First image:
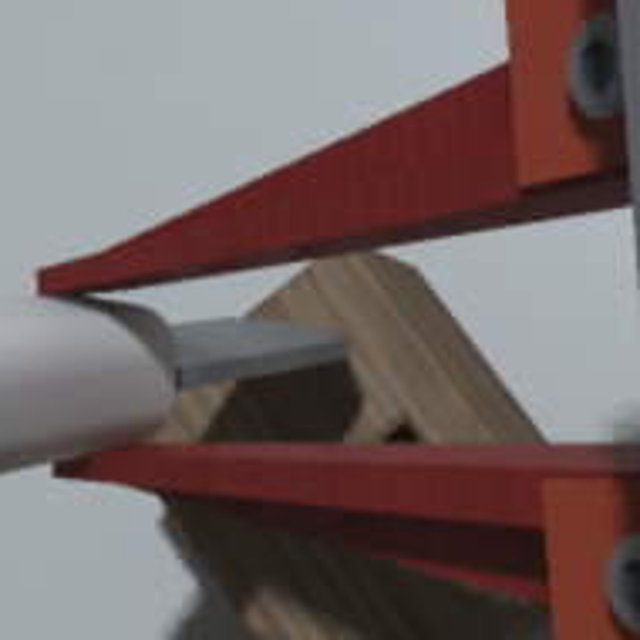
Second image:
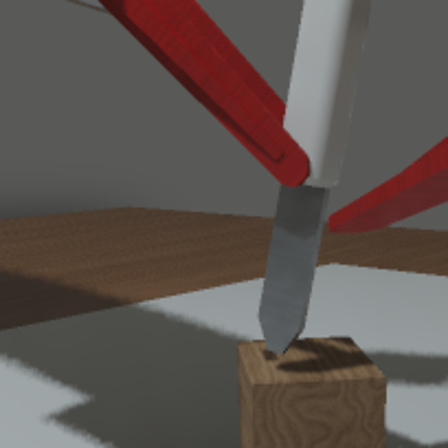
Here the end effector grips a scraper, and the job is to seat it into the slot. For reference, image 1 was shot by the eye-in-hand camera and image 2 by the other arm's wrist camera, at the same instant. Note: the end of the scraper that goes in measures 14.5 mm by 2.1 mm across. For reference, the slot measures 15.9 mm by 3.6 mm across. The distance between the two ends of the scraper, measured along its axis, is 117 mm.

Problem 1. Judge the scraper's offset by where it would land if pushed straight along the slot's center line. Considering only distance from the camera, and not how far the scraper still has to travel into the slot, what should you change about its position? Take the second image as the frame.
Move it farther from the camera
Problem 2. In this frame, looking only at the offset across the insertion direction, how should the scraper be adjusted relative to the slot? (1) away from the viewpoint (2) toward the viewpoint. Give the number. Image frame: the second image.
1
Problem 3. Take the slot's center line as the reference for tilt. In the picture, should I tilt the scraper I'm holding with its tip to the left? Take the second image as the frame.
No
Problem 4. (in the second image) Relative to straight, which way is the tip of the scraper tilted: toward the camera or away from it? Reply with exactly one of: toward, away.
toward
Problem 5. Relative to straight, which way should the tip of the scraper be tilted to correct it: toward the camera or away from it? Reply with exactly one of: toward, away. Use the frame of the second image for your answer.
away
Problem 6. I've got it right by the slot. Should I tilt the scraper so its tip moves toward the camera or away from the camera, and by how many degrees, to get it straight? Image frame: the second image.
Tip away from the camera, 2°
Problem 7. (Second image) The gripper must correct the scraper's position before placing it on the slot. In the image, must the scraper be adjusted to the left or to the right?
To the left
